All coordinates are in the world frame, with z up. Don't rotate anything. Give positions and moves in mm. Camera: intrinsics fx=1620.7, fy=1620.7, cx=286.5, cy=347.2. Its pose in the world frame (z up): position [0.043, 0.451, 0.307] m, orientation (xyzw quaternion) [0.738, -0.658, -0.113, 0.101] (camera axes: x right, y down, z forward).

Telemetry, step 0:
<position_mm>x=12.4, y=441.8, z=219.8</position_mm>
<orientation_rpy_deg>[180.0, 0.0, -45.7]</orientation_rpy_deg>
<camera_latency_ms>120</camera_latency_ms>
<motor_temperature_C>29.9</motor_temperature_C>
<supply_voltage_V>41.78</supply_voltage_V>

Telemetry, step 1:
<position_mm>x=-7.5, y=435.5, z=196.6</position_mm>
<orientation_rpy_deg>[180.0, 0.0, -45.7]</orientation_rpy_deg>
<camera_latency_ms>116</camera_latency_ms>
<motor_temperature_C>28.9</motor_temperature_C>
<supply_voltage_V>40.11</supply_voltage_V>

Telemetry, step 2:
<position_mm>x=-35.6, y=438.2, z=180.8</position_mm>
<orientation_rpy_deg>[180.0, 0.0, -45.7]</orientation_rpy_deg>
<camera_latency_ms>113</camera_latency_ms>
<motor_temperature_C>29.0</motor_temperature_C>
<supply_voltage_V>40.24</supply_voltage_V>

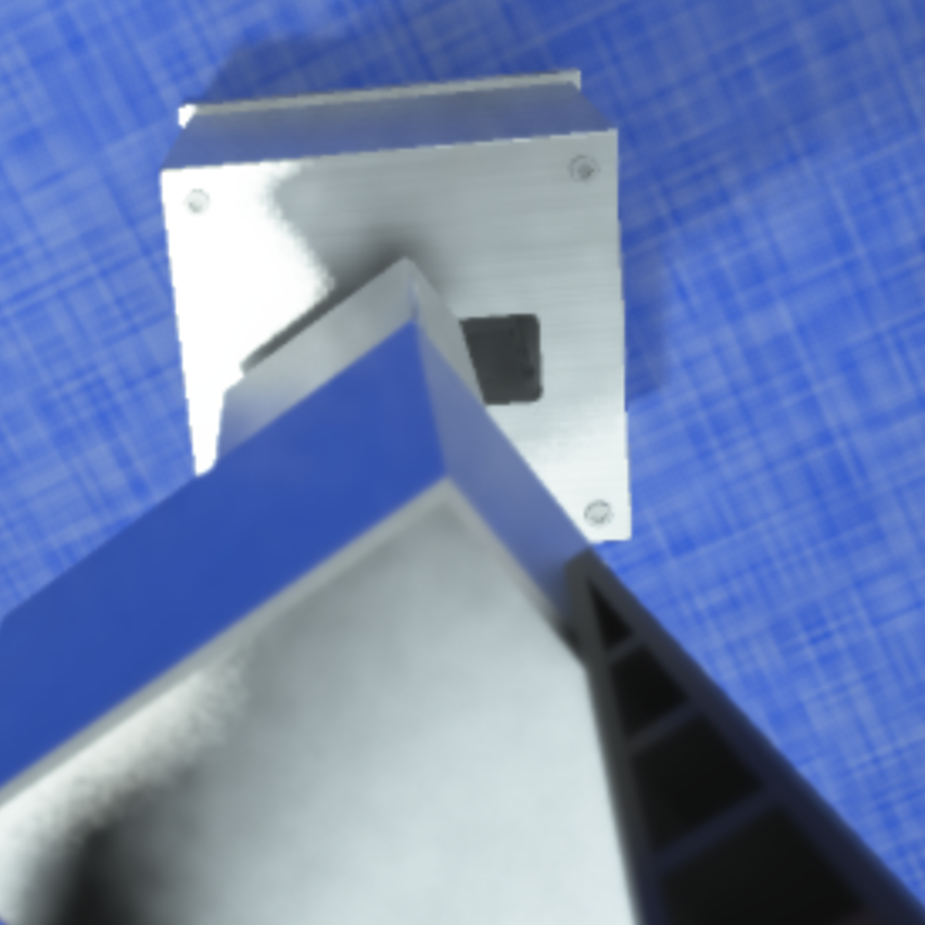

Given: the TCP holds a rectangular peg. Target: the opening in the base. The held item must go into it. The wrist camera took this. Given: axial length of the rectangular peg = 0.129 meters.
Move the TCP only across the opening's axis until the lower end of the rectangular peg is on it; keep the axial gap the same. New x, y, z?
x=-37.9, y=424.1, z=180.8
